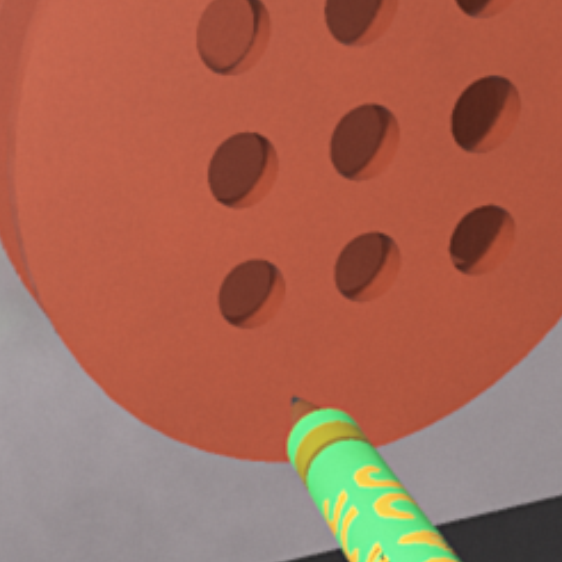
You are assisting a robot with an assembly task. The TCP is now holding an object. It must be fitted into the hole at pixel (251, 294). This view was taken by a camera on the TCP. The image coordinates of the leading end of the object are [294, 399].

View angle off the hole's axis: 25°
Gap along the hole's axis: 26.9 mm
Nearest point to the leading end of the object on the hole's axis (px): [318, 348]

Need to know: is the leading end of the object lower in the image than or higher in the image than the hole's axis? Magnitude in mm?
6.9 mm lower

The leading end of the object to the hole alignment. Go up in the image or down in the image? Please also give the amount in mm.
6.9 mm up

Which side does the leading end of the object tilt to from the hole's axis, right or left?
Right

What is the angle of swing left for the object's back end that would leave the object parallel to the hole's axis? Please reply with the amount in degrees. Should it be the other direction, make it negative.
-8

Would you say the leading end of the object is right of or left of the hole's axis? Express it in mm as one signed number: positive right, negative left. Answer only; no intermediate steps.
-2.5
